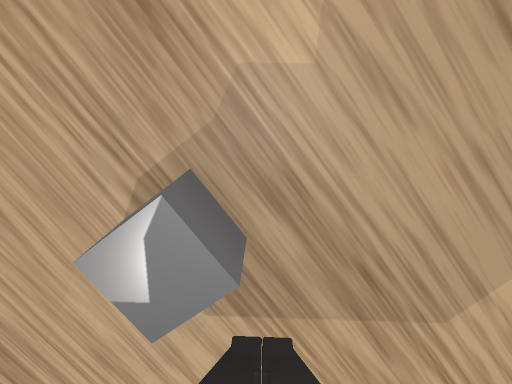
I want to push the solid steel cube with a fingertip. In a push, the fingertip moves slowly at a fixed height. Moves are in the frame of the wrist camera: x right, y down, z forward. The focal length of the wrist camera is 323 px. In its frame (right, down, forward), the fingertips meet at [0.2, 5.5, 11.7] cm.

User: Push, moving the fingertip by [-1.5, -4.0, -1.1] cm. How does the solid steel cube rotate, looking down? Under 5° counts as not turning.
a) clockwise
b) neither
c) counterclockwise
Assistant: c

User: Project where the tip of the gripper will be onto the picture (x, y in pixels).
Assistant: [217, 239]

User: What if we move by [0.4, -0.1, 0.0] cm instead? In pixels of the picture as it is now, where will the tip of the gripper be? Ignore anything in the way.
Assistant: [274, 343]

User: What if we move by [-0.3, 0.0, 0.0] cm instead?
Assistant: [252, 344]
